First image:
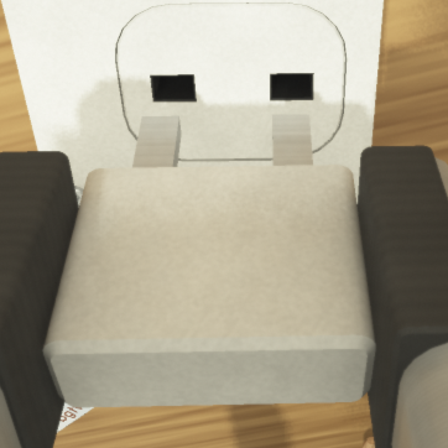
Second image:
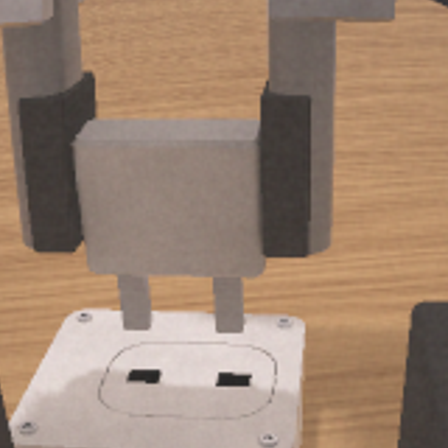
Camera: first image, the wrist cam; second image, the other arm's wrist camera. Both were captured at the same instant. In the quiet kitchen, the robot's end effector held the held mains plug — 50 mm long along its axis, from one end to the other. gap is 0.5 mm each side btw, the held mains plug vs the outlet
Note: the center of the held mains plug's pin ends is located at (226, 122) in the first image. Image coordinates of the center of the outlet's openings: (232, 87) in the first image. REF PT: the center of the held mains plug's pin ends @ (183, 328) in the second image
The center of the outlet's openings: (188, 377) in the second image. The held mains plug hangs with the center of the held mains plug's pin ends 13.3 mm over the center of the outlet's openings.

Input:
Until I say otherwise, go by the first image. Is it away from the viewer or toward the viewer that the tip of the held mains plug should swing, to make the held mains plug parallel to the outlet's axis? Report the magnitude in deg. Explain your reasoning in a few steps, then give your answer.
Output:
Tip at (226, 122)
50 mm back along its center line: (212, 377)
If it were straight, that would be at (209, 354)
The difference has a component of 24.6 px away from the viewer
At about 5.35 px/mm, that's 24.6 / 5.35 = 4.6 mm
Its rear end leans asin(4.6 / 50) = 5° that way, so its tip points toward the viewer
So: 5° away
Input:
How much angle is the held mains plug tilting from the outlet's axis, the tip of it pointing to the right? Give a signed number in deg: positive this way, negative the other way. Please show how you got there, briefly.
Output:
Tip at (226, 122)
50 mm back along its center line: (212, 377)
If it were straight, that would be at (209, 354)
The difference has a component of 3.9 px to the right
At about 8.33 px/mm, that's 3.9 / 8.33 = 0.5 mm
Its rear end leans asin(0.5 / 50) = 1° that way, so its tip points to the left
So: -1
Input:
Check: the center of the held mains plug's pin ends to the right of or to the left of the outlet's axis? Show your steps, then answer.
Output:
Tip at (226, 122), outlet at (232, 87)
Gap along the axis ≈ 13.3 mm
Pushed straight in, it lands at (229, 83)
Its miss has a component of 3.7 px to the left
Scale that way ≈ 5.4 px/mm
Offset = 3.7 / 5.4 = 0.7 mm
So: Left
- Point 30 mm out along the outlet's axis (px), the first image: (226, 187)
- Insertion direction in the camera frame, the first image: [-0.02, -0.60, 0.80]
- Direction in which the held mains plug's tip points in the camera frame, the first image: [-0.02, -0.67, 0.74]
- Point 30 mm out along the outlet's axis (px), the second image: (181, 265)
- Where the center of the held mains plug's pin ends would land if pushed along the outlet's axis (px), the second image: (187, 375)
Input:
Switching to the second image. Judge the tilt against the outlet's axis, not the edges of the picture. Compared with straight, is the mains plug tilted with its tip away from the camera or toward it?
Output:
It's tilted with its tip away from the camera.
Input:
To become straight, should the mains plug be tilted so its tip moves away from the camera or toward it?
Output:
It should be tilted so its tip moves toward the camera.
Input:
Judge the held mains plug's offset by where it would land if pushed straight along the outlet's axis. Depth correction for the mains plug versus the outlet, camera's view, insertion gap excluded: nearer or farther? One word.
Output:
nearer
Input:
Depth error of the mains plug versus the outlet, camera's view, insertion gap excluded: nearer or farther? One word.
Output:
farther
